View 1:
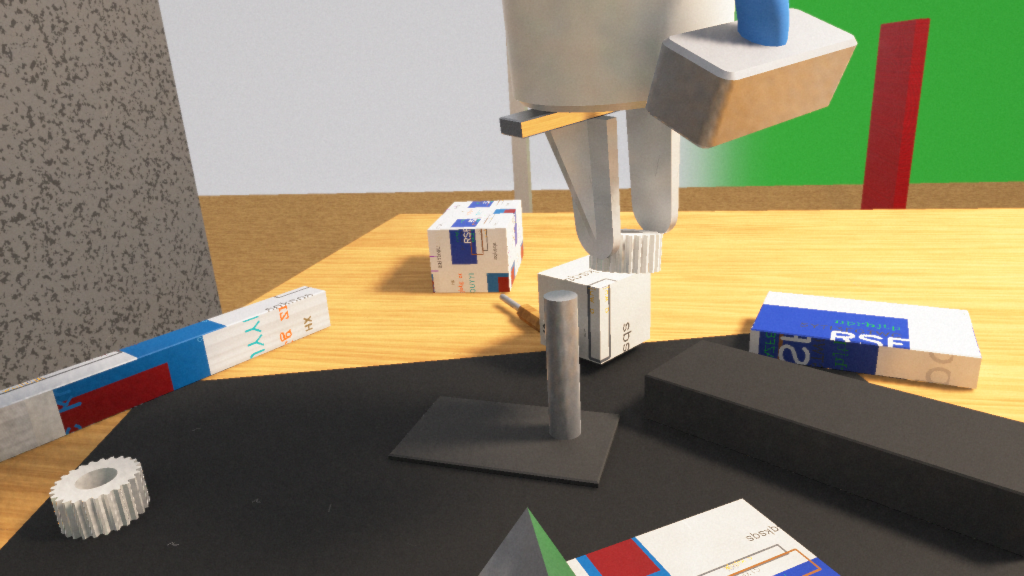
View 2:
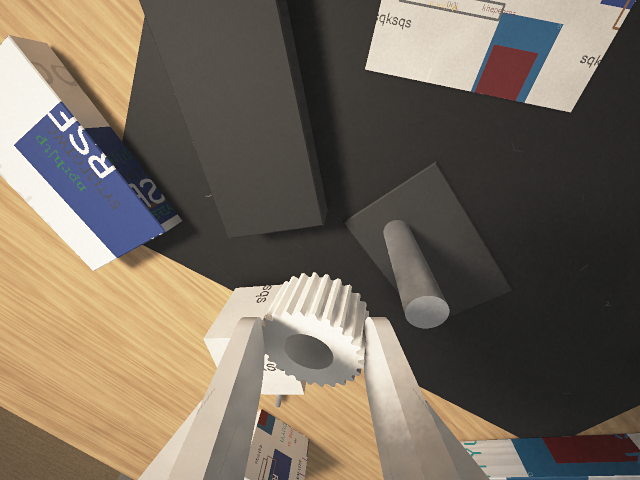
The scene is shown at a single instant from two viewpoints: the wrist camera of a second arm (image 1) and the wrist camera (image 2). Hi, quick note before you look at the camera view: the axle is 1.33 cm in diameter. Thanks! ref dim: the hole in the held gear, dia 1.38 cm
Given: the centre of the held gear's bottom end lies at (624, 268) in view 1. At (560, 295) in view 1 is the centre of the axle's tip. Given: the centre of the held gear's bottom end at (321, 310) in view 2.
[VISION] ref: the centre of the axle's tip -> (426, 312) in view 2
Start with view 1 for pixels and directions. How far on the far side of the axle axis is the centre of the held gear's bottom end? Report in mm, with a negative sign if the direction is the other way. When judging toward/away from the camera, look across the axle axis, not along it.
20.5

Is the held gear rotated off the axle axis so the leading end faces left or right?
left

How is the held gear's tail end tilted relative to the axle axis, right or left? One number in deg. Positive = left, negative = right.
-3

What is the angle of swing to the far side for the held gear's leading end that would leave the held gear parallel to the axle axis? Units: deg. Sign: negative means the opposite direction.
8

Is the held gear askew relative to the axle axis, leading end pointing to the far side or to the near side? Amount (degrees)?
near side, 8°
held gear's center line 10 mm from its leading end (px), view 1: (625, 244)
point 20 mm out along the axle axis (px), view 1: (558, 246)
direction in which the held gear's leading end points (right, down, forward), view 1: [-0.02, 0.98, 0.18]
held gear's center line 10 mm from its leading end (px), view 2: (313, 336)
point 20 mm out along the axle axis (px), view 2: (447, 369)
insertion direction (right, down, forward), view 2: [0.13, -0.43, 0.89]
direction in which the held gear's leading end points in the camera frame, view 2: [0.26, -0.49, 0.83]
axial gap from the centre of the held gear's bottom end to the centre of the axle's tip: 4.4 mm
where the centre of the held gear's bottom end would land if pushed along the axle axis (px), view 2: (322, 301)
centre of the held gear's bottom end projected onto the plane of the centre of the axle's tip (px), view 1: (624, 278)

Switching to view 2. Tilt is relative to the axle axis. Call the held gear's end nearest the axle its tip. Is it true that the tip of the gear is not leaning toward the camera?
No

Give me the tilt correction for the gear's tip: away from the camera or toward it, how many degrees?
Away from the camera, 3°
